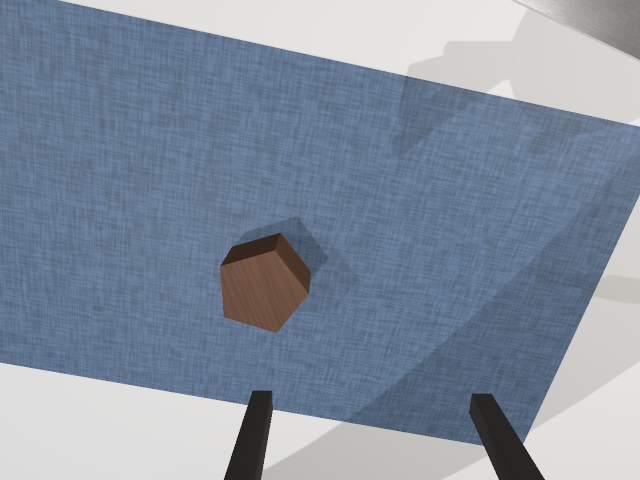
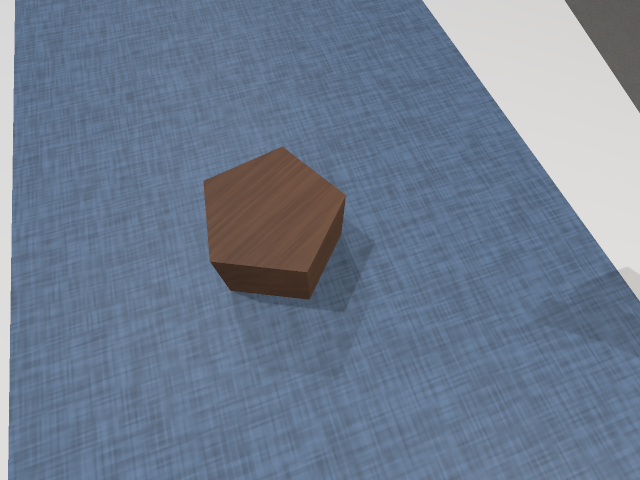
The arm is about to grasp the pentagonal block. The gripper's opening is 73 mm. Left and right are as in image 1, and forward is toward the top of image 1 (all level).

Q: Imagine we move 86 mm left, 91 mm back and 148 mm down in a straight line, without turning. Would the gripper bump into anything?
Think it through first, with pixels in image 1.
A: Path of the gripper's tip: (371, 402) to (236, 363)
Height above the table: 182 mm to 34 mm
Nothing is in the way.
Answer: No
